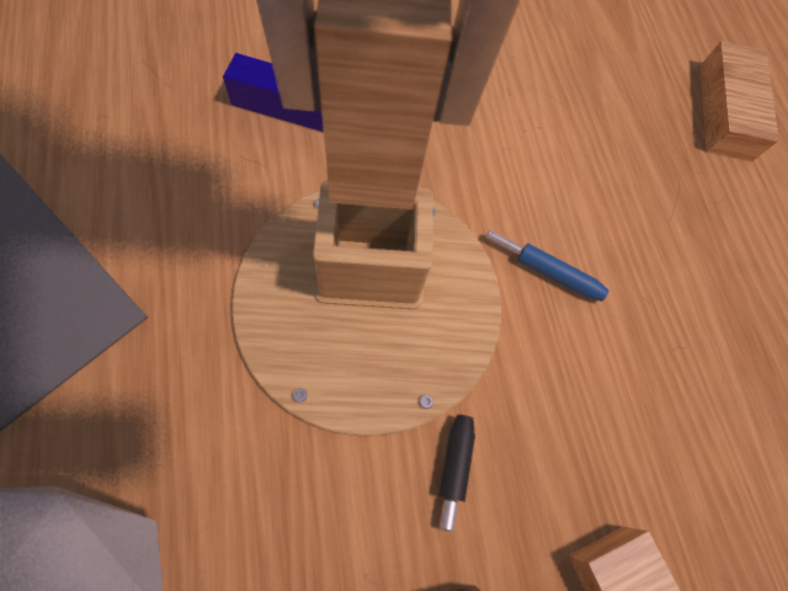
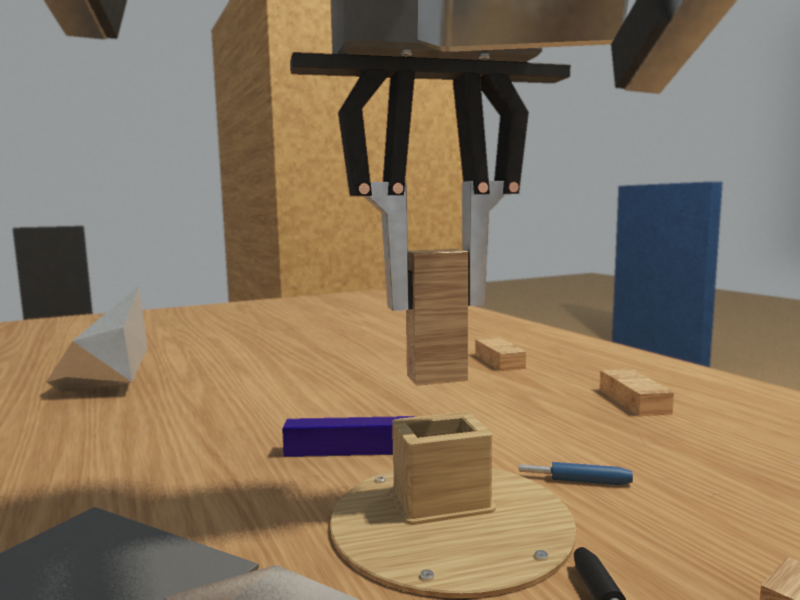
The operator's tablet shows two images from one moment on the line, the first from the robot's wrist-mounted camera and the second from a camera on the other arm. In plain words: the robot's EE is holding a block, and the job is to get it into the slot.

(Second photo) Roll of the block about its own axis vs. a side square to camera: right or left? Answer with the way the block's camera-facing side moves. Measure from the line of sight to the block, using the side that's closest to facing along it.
Right
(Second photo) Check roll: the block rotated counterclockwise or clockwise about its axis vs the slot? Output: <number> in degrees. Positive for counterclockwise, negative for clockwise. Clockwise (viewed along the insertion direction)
0
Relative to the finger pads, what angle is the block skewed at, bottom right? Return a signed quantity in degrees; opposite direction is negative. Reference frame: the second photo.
0
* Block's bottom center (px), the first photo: [373, 183]
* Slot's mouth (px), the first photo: [375, 222]
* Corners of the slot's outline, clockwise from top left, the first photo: [337, 195], [416, 202], [414, 250], [332, 244]
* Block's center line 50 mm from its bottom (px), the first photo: [382, 50]
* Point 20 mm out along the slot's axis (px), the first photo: [378, 191]
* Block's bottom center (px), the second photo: [436, 378]
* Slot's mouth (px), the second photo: [440, 426]
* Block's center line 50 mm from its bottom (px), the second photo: [436, 275]
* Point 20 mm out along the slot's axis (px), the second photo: [440, 386]
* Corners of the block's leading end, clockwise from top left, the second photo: [406, 376], [456, 372], [467, 381], [415, 386]
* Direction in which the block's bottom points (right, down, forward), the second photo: [0.02, 0.99, 0.16]
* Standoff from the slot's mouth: 24 mm
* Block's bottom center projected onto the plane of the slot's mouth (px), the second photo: [437, 426]
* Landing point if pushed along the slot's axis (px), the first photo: [370, 222]
